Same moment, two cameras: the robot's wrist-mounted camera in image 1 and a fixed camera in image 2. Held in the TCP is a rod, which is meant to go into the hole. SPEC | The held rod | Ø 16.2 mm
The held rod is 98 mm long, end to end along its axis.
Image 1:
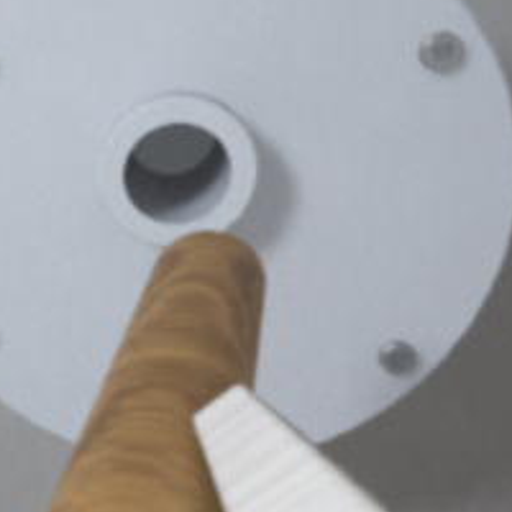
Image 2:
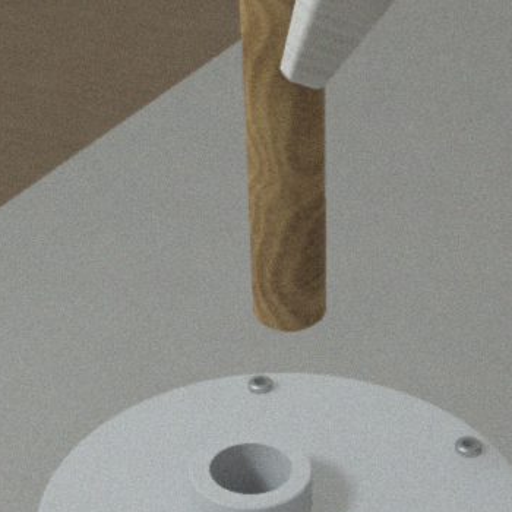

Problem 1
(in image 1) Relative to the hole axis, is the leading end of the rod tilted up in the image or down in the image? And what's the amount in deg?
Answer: up, 2 degrees

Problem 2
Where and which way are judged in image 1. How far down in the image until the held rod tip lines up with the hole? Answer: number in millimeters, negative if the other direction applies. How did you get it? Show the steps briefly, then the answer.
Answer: Leading end at (208, 278), hole at (176, 174)
Gap along the axis ≈ 41.3 mm
Pushed straight in, it lands at (196, 213)
Its miss has a component of 38.3 px down in the image
Scale that way ≈ 5.21 px/mm
Offset = 38.3 / 5.21 = 7.4 mm
=> -7.4
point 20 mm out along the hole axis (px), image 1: (179, 197)
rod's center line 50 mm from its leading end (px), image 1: (168, 425)
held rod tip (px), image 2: (289, 314)
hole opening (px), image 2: (250, 468)
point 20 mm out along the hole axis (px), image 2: (250, 396)
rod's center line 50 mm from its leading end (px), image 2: (285, 118)
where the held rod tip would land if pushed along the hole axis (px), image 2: (287, 468)

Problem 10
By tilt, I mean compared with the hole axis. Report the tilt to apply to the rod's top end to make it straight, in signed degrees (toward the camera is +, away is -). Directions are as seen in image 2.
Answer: -8°

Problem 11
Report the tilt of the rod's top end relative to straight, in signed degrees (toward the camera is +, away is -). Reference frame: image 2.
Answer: +8°
